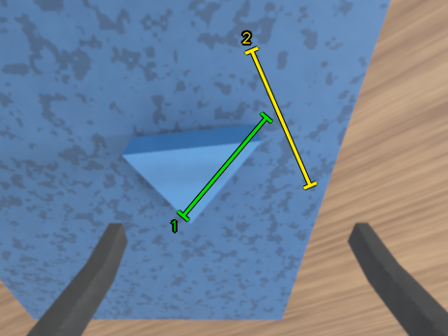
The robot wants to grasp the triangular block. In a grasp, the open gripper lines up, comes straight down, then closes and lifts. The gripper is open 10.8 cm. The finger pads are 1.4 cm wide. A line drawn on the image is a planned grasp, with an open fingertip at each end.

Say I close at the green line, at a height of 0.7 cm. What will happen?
It's held firmly, and lifts cleanly.
